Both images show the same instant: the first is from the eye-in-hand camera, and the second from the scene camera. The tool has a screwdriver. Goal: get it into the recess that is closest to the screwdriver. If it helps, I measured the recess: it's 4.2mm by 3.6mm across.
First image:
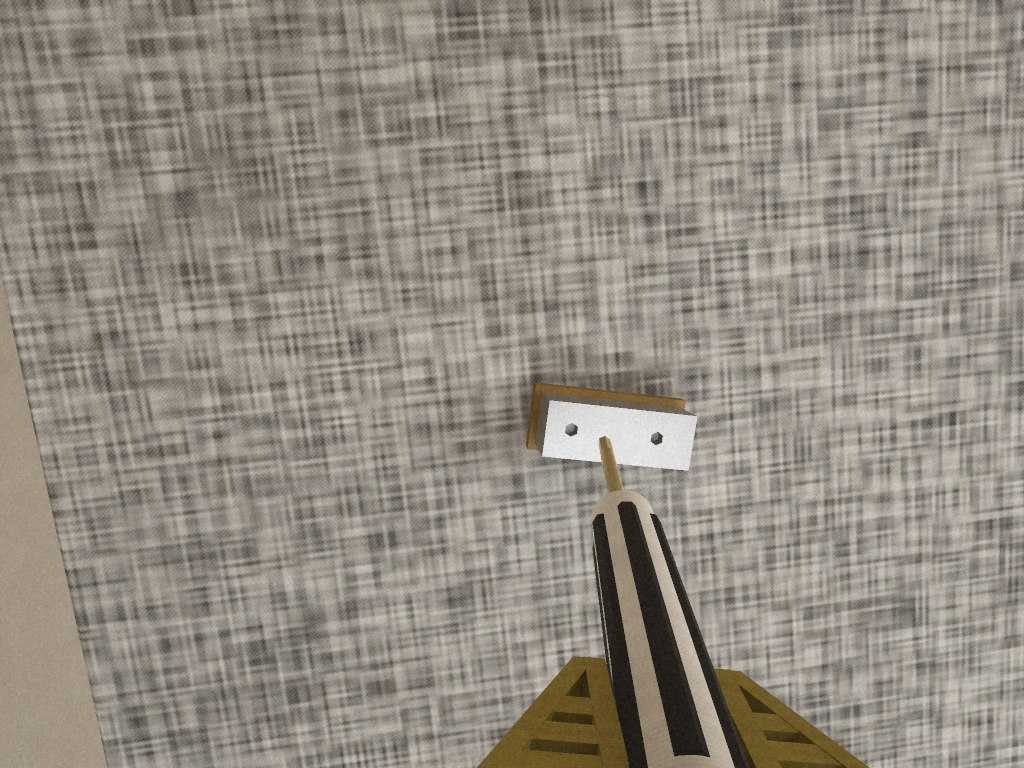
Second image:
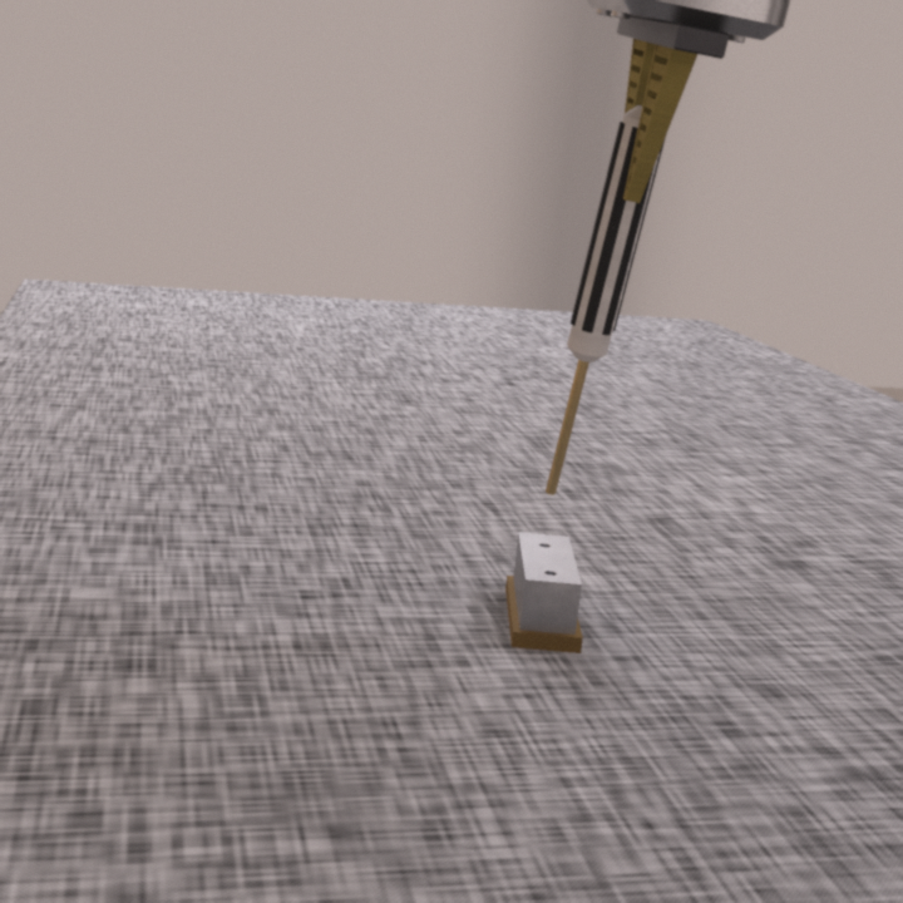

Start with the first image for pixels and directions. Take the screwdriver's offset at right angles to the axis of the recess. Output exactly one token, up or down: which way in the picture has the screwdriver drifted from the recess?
up
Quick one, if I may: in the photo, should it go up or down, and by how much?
Down, 2.2 mm
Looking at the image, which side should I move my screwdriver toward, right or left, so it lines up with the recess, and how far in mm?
Left, 4.1 mm
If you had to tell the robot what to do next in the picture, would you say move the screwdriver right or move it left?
I'd say move it left.
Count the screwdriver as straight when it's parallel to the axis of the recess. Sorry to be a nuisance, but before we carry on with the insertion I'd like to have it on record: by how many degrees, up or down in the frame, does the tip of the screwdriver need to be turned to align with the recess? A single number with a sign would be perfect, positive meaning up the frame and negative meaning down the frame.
-5°
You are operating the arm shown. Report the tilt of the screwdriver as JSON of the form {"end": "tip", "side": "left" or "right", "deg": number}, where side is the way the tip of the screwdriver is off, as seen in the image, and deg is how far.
{"end": "tip", "side": "right", "deg": 9}
